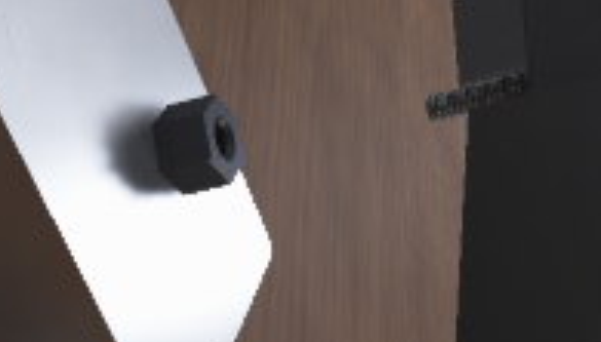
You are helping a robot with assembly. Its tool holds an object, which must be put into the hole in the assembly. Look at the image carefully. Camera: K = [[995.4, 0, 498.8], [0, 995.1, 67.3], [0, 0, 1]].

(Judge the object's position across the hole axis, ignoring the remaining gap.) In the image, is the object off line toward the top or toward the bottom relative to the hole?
Toward the bottom
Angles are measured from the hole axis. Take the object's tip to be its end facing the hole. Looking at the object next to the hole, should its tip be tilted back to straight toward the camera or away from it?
Its tip should be tilted back toward the camera.
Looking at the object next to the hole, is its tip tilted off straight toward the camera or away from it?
Its tip is tilted off away from the camera.
